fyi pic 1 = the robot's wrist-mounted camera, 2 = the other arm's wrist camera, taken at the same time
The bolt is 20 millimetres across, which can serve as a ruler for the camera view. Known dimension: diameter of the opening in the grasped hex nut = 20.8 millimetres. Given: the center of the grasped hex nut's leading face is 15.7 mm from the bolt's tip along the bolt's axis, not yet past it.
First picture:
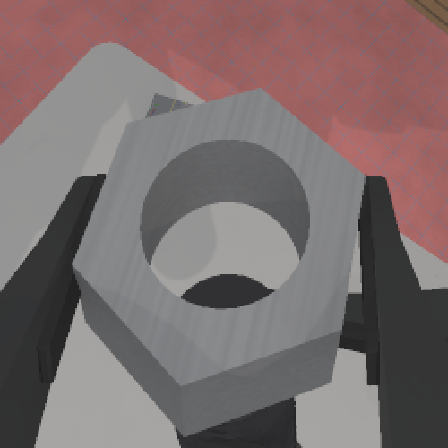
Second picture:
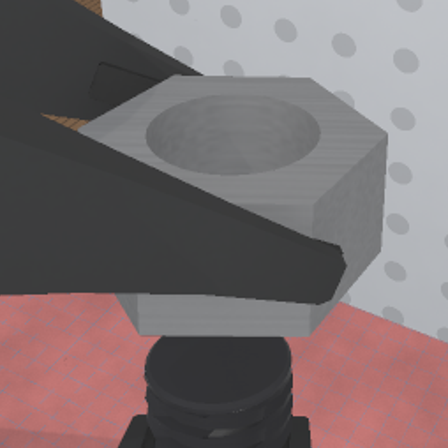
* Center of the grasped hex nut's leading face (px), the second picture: (234, 251)
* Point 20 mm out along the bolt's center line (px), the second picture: (215, 219)
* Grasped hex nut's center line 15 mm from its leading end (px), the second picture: (233, 145)
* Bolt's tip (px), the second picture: (218, 355)
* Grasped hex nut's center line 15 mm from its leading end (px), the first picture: (225, 225)
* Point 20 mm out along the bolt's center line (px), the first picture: (215, 282)
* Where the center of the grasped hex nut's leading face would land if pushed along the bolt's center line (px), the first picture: (231, 325)
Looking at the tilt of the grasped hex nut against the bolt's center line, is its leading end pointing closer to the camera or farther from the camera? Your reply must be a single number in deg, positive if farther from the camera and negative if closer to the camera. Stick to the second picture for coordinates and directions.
4
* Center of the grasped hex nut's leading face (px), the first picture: (225, 278)
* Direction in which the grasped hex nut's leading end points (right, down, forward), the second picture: [-0.03, 0.94, 0.35]
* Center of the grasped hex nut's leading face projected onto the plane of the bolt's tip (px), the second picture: (236, 357)
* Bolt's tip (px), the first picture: (225, 342)
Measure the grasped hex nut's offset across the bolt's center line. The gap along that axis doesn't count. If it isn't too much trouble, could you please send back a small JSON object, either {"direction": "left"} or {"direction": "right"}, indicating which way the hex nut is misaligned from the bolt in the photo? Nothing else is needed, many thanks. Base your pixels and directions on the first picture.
{"direction": "right"}
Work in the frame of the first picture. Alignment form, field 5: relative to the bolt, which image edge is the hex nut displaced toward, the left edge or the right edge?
Right edge
